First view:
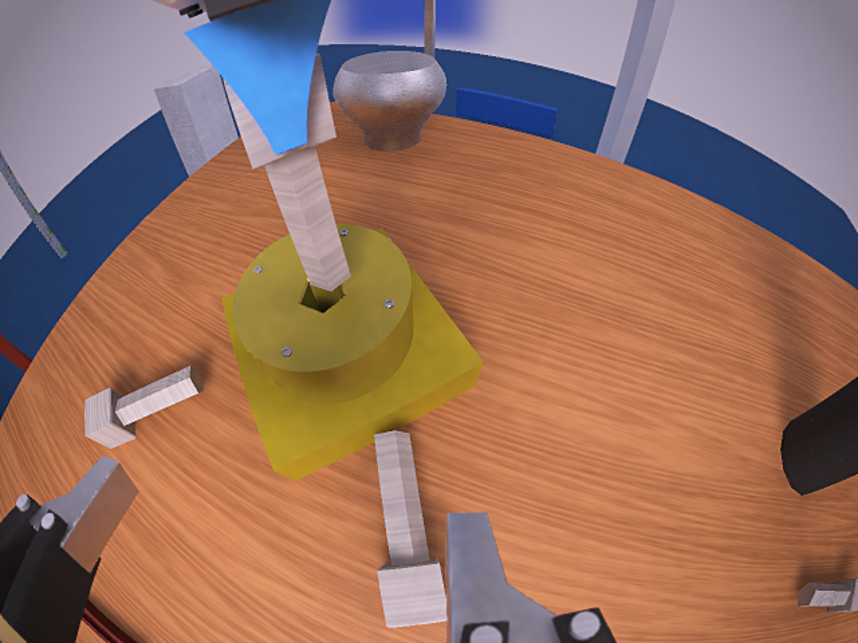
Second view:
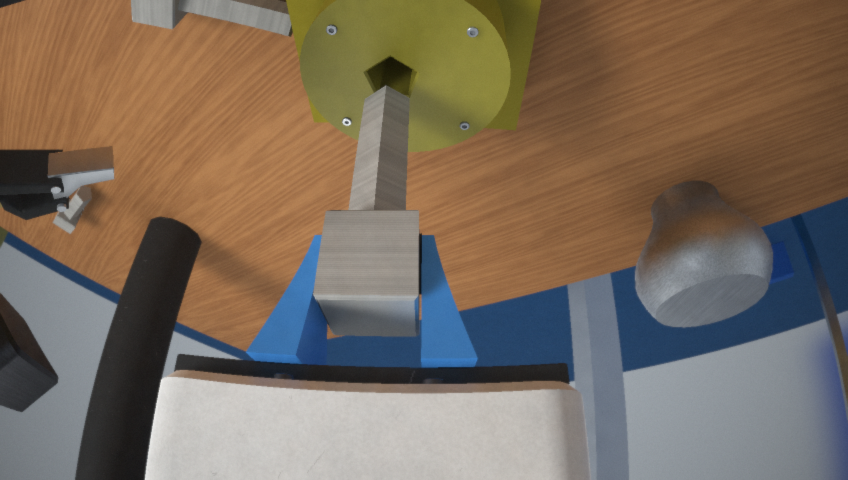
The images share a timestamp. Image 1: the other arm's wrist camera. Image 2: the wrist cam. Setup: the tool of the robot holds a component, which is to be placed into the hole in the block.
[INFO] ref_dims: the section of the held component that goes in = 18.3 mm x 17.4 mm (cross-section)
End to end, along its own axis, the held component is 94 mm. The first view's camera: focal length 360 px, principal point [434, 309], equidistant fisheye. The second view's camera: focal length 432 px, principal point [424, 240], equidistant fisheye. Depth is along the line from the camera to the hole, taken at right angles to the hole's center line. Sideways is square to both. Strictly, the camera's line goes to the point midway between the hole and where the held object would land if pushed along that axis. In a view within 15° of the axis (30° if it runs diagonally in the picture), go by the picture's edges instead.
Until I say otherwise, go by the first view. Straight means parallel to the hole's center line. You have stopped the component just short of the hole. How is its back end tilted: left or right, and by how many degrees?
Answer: Left, 1.9°
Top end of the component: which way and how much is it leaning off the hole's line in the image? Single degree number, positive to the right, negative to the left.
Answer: -1.9°
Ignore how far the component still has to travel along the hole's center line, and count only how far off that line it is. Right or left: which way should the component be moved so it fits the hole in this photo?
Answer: left
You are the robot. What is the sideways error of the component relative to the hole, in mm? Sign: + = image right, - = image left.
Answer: +6.1 mm
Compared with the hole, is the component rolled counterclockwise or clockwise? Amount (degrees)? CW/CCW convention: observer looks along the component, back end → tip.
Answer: 0.0°
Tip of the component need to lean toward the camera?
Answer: No
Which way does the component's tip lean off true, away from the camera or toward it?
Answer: Toward
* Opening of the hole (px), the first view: [322, 292]
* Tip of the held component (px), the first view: [330, 275]
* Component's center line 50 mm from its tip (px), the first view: [298, 179]
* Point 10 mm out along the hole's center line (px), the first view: [317, 278]
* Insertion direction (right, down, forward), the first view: [-0.02, 0.58, 0.82]
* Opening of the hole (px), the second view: [391, 79]
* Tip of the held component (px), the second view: [387, 104]
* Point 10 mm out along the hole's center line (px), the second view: [388, 94]
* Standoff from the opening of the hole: 9.2 mm
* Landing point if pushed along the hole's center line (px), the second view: [390, 90]
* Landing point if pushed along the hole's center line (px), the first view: [334, 288]
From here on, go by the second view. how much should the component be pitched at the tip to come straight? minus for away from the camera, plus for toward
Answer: +2.2°
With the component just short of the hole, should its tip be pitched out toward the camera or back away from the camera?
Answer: Out toward the camera
